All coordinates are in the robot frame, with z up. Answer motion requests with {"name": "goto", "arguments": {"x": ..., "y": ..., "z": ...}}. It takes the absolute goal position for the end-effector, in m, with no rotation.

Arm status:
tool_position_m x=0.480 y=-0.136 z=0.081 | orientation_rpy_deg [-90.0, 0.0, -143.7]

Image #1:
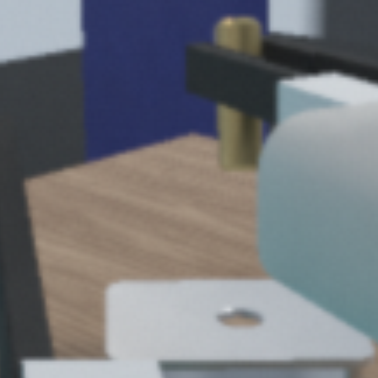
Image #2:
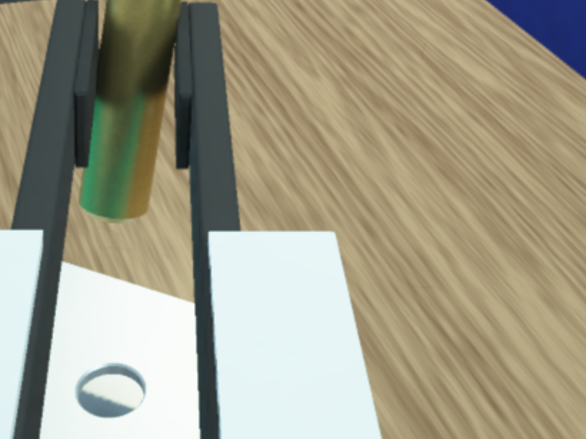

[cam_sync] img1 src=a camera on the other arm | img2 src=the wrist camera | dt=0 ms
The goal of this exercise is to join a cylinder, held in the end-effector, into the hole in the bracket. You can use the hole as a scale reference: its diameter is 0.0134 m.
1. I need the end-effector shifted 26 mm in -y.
{"name": "goto", "arguments": {"x": 0.480, "y": -0.162, "z": 0.081}}
